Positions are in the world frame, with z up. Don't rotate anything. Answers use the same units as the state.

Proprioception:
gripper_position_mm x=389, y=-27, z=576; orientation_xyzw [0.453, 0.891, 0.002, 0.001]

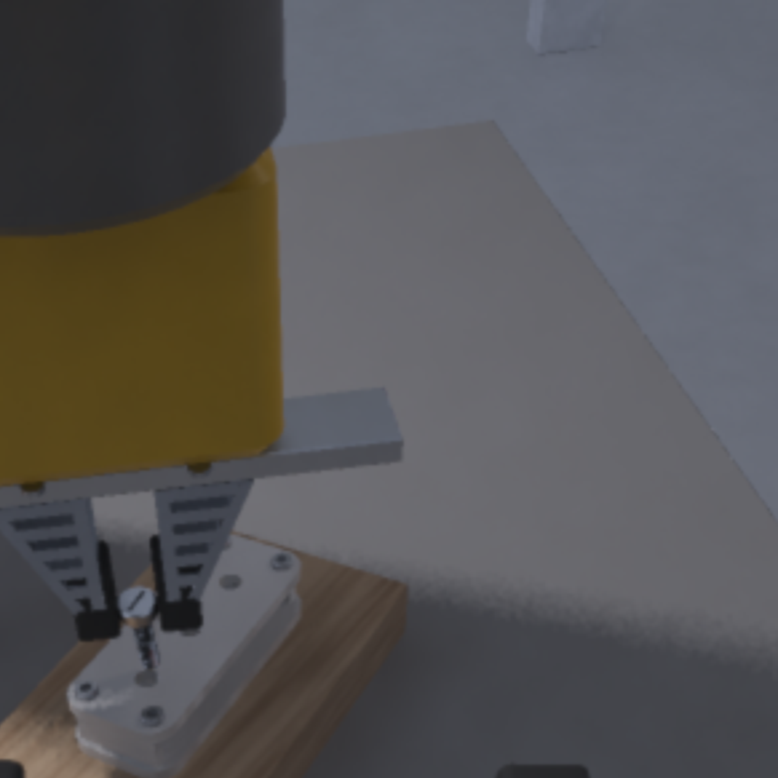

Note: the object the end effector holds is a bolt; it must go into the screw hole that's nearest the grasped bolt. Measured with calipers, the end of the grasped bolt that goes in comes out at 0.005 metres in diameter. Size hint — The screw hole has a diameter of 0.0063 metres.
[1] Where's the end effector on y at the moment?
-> -27
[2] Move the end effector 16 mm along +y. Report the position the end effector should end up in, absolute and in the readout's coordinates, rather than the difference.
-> x=389, y=-11, z=576
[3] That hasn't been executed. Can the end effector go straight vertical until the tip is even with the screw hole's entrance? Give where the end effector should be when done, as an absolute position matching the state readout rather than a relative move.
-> x=389, y=-27, z=573
